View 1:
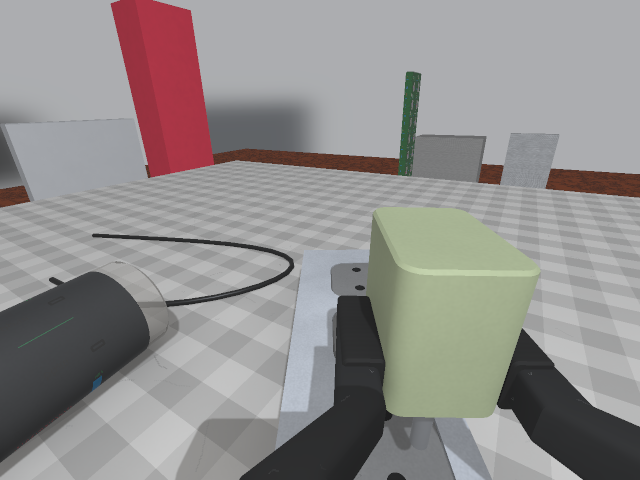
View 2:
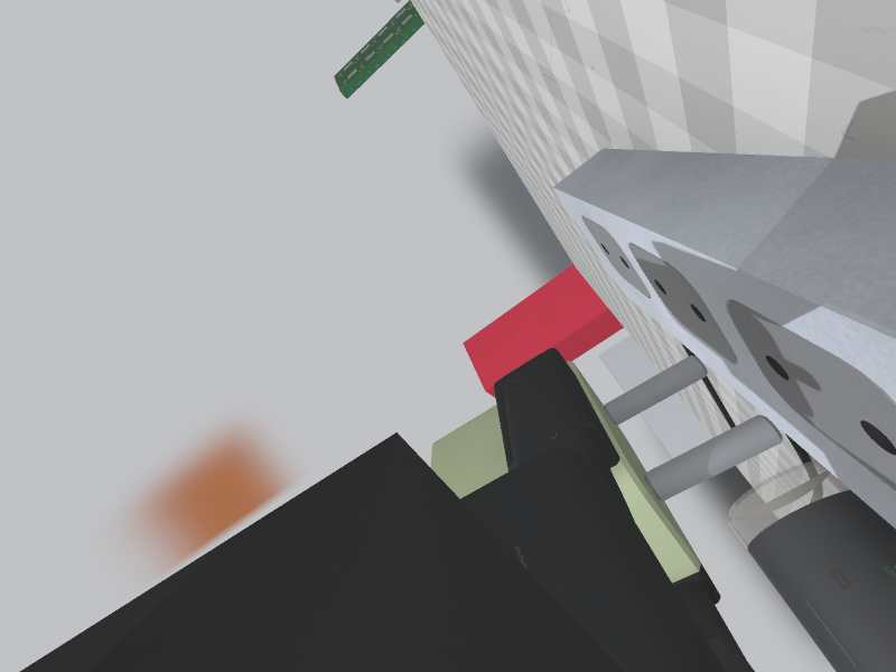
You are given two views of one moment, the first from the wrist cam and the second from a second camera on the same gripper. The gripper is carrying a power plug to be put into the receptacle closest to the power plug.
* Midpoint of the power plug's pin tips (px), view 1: [408, 408]
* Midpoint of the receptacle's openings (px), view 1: [389, 444]
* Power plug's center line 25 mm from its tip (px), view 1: [421, 335]
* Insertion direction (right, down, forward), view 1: [0.02, 0.92, 0.39]
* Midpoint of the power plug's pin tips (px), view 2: [732, 391]
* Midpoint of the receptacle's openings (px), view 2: [821, 397]
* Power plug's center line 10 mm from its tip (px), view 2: [673, 422]
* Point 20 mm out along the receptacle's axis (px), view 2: [696, 464]
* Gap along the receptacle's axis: 9 mm
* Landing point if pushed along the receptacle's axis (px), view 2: [787, 360]
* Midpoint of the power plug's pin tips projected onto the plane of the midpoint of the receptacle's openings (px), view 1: [405, 430]
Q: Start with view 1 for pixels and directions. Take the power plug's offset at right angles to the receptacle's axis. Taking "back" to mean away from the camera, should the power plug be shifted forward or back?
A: forward
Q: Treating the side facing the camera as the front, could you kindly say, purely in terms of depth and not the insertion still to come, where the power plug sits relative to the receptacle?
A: Behind it
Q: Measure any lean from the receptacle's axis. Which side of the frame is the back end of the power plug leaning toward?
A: Right
